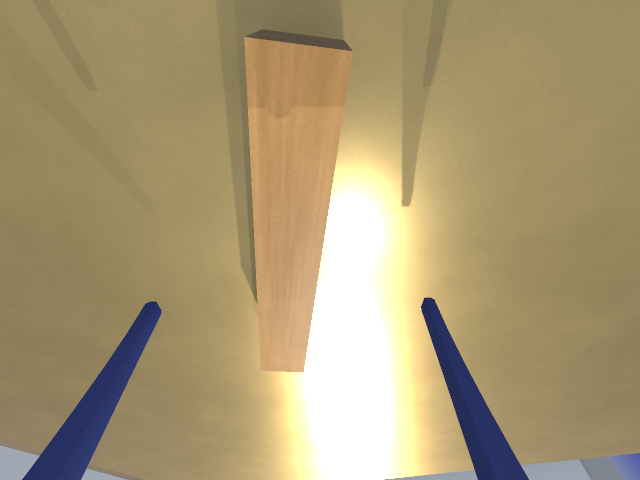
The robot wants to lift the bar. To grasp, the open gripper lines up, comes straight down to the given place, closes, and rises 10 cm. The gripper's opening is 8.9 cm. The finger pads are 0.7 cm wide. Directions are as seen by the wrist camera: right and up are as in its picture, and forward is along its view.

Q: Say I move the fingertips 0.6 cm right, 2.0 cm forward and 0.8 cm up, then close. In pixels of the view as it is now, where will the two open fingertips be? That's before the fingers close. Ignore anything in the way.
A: (201, 276) and (419, 273)

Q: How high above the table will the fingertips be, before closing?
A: 0.9 cm

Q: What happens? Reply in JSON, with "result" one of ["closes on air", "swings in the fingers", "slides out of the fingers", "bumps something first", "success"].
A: {"result": "success"}

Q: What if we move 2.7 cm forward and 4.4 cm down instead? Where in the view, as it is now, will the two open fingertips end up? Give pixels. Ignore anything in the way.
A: (194, 394) and (399, 391)

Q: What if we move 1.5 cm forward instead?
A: (181, 297) and (408, 294)

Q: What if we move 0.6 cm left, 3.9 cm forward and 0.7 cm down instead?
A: (193, 302) and (379, 299)

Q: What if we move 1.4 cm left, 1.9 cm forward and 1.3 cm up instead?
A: (152, 263) and (371, 260)

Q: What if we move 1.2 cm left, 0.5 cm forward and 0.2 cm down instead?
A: (132, 309) and (382, 306)
